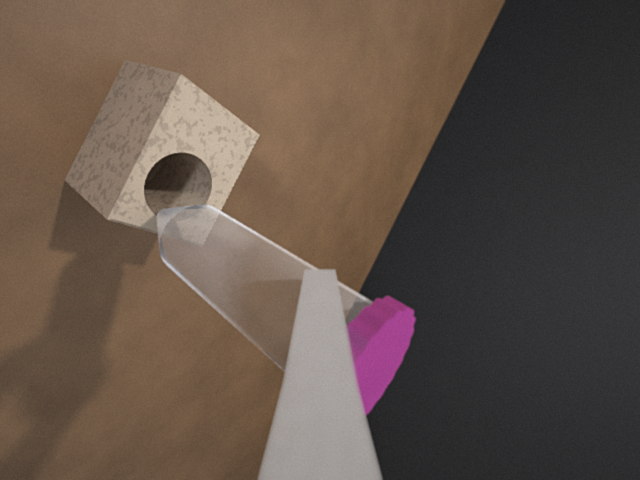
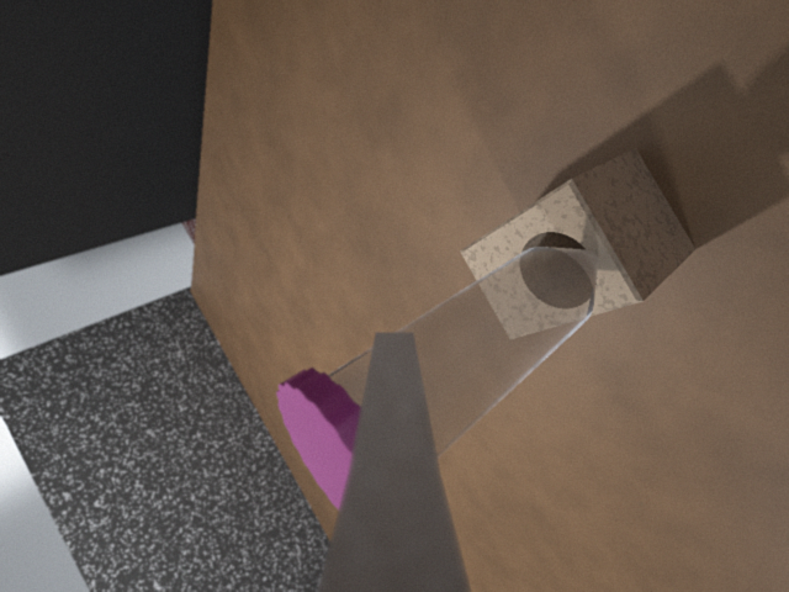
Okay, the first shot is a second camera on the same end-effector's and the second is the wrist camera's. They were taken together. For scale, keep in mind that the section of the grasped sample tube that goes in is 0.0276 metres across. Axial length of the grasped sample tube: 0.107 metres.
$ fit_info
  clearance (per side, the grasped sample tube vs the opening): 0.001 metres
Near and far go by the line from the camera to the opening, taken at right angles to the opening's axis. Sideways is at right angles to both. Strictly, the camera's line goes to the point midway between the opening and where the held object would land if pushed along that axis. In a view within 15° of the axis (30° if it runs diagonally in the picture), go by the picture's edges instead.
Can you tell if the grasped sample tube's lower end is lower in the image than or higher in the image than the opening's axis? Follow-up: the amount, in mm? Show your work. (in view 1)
Tip at [164, 216], opening at [180, 188]
Gap along the axis ≈ 0.2 mm
Pushed straight in, it lands at [164, 216]
Its miss has a component of 32.4 px down in the image
Scale that way ≈ 2.43 px/mm
Offset = 32.4 / 2.43 = 13.3 mm
=> Lower, 13.3 mm
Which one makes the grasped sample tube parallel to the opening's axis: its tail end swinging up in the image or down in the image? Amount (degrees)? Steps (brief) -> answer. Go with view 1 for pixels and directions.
Tip at [164, 216]
50 mm back along its center line: [236, 268]
If it were straight, that would be at [237, 269]
The difference has a component of 0.5 px up in the image
At about 3.06 px/mm, that's 0.5 / 3.06 = 0.2 mm
Its tail end leans asin(0.2 / 50) = 0° that way
=> 0°
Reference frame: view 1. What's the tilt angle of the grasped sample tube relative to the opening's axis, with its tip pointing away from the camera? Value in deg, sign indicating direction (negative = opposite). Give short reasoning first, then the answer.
If it were straight, the grasped sample tube would be seen about 34° from end-on
It's seen about 33° from end-on
Its tail end leans 34 - 33 = 1° closer to the camera, so its tip points farther from the camera
=> 1
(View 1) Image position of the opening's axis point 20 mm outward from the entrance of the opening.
[207, 204]
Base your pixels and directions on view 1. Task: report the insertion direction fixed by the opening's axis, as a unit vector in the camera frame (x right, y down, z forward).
[-0.74, -0.40, 0.54]
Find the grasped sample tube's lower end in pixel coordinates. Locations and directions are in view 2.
[588, 259]
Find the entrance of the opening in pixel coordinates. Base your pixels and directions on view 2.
[555, 271]
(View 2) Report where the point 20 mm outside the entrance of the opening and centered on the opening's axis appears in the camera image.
[524, 293]
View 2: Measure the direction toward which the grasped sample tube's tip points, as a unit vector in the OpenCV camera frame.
[0.73, -0.41, 0.54]
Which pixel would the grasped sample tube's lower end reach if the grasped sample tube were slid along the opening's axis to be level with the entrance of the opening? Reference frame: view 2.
[588, 259]
